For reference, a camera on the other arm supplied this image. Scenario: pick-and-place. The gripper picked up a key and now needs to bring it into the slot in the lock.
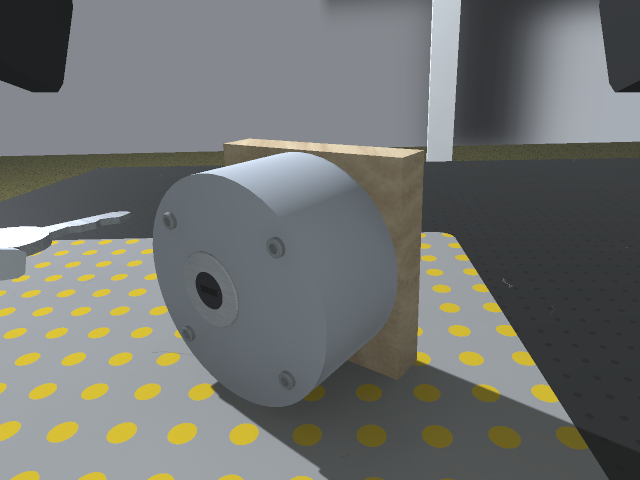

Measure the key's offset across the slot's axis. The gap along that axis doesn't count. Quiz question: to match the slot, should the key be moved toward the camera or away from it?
Toward it
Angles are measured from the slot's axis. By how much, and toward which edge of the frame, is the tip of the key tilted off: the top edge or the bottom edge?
3° toward the bottom edge
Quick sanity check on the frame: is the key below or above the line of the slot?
Above
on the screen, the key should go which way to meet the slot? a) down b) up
a
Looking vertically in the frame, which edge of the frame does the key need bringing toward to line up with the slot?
The bottom edge
